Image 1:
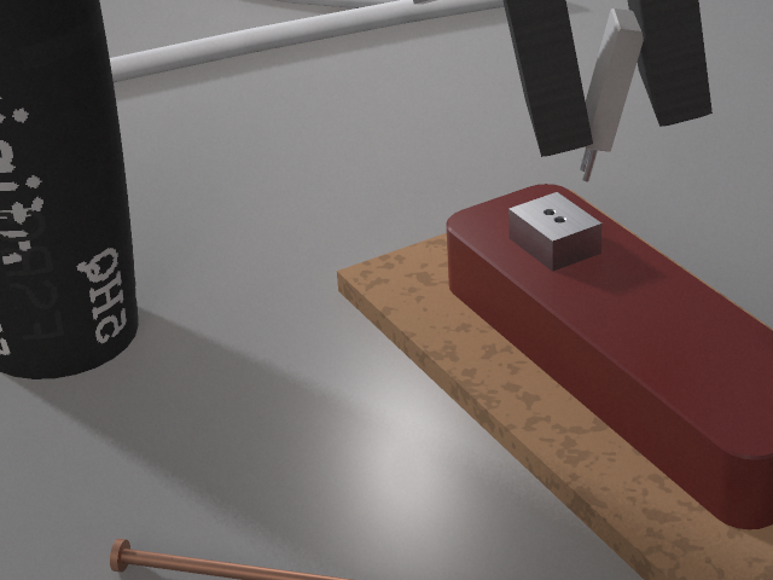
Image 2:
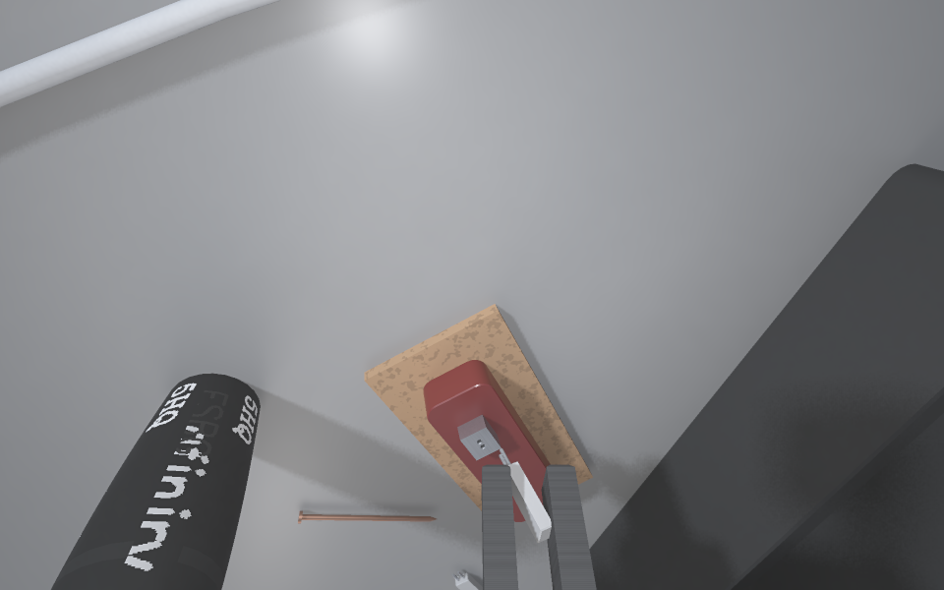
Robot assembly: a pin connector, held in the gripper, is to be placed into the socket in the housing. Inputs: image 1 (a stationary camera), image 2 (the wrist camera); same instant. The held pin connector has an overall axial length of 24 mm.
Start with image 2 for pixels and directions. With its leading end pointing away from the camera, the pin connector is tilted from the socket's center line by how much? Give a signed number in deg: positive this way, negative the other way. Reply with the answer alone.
-8
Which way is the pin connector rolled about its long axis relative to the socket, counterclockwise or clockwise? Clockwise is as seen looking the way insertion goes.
Clockwise
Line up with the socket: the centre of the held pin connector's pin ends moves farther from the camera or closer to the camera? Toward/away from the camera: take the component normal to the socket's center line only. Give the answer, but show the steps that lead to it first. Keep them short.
Image 2: leading end at x=500, y=452, socket at x=481, y=444
Image 1: leading end at x=584, y=174, socket at x=554, y=215
Let g be the gap along the axis, d the offset away from image 2's camera, and s the offset to the right in image 2
s ≈ 4.6 mm
In image 2 it looks 3.5 mm out along the axis: 0.77 g + 0.64 d - 0.01 s = 3.5
In image 1 it looks 5.7 mm out along the axis: 0.86 g - 0.47 d + 0.18 s = 5.7
Solving: g = 5.2 mm, d = -0.8 mm
So: Farther
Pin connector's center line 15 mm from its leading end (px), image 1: x=610, y=81
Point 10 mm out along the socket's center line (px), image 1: x=554, y=152
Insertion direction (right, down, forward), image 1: [0.06, 0.84, 0.54]
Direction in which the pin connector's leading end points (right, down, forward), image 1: [-0.16, 0.78, 0.60]
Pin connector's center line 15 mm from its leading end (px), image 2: x=527, y=500
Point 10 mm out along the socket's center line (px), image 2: x=489, y=473
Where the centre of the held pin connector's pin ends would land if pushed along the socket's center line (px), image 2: x=496, y=437
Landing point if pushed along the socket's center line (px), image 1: x=584, y=207
